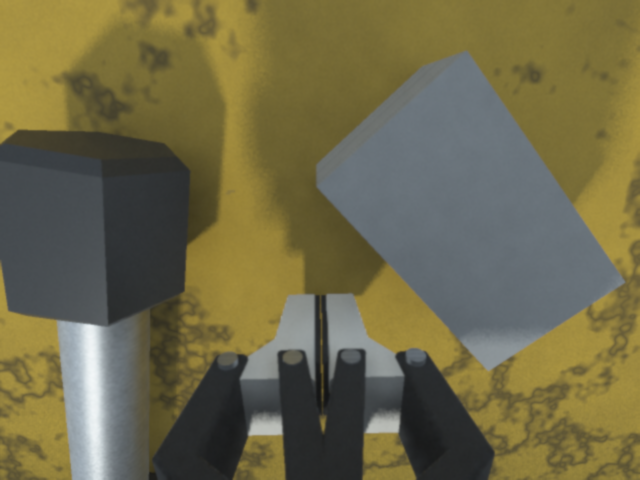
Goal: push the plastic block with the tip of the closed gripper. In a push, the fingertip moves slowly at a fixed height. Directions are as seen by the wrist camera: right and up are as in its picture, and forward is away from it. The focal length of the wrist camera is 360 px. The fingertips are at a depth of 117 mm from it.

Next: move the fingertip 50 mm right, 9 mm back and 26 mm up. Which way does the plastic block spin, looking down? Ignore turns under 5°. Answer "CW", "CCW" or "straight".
CCW

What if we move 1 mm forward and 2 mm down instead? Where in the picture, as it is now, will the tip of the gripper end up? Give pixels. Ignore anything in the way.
[321, 325]

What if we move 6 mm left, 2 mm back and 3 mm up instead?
[303, 309]

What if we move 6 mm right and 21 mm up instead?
[341, 254]

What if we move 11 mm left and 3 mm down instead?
[285, 328]
